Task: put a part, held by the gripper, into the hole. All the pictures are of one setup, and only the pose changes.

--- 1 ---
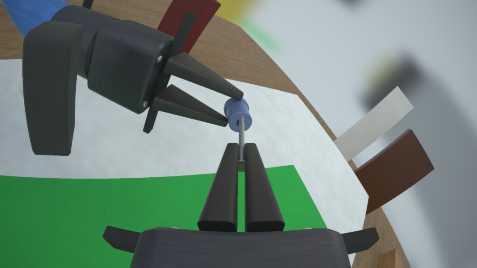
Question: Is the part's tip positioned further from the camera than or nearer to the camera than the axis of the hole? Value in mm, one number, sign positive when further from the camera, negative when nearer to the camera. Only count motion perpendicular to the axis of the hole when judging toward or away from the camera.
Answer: -6.2
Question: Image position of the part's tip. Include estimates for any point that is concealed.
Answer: (241, 115)

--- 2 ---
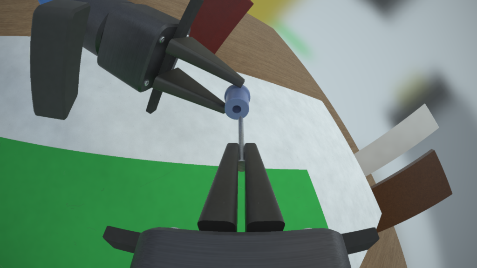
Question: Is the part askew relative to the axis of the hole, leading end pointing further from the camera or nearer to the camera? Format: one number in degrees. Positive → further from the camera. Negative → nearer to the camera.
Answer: 0
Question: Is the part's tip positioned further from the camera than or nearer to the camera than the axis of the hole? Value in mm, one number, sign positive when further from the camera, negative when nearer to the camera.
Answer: 3.8
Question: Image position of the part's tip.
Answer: (240, 115)

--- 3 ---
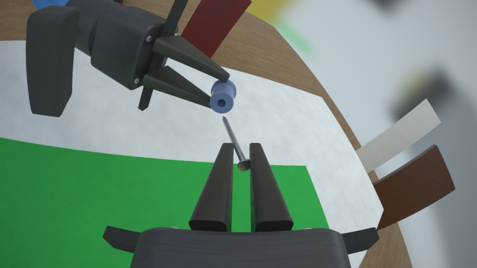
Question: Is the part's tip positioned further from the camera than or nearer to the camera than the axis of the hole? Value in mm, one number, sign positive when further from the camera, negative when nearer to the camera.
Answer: 5.3
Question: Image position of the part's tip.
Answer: (223, 116)

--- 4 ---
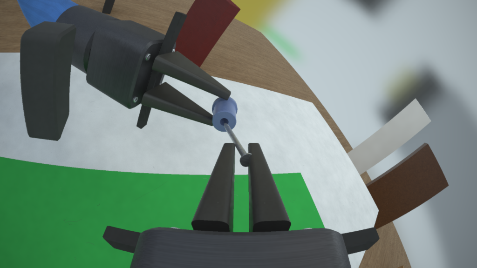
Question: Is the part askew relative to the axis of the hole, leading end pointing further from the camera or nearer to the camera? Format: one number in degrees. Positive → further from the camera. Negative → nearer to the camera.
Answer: 9
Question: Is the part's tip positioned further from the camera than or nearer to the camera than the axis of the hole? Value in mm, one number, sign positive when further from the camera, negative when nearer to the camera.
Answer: 0.3
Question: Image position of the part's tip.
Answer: (224, 123)

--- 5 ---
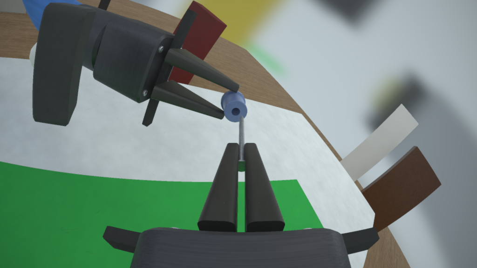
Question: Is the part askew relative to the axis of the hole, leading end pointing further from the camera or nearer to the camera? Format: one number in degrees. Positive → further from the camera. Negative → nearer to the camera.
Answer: -5
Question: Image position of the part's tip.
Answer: (241, 115)

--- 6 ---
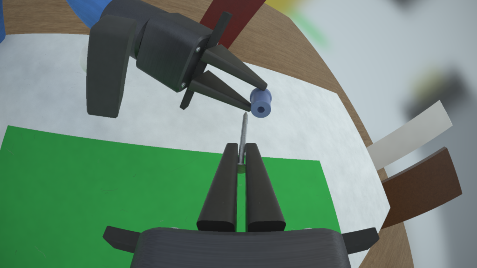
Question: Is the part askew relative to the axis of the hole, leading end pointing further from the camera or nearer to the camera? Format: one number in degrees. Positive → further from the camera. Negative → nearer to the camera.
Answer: -3
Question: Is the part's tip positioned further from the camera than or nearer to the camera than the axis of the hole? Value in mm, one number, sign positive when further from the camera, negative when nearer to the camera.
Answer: -14.0
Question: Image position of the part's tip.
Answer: (246, 111)

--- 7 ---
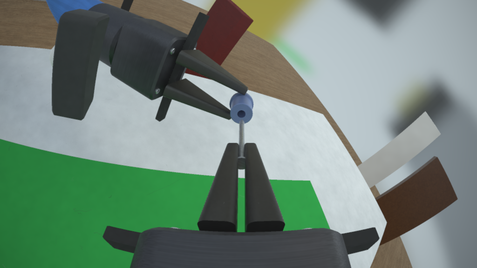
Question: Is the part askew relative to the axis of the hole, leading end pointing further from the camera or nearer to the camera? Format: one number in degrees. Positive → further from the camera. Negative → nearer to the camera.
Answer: 0
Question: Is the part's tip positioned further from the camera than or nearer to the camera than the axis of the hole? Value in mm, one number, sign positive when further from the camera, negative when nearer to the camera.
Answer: -0.9
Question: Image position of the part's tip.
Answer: (241, 119)

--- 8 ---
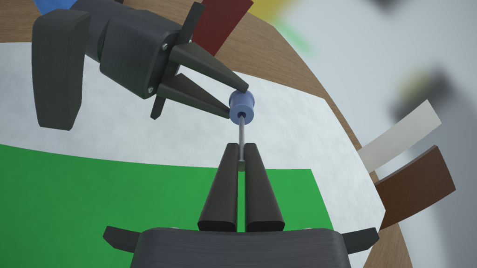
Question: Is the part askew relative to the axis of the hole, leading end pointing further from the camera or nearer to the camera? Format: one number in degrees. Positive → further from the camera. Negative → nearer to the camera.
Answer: 0
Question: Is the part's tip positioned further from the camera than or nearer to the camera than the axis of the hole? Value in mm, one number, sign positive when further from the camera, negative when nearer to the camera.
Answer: 0.0
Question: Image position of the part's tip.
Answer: (241, 115)
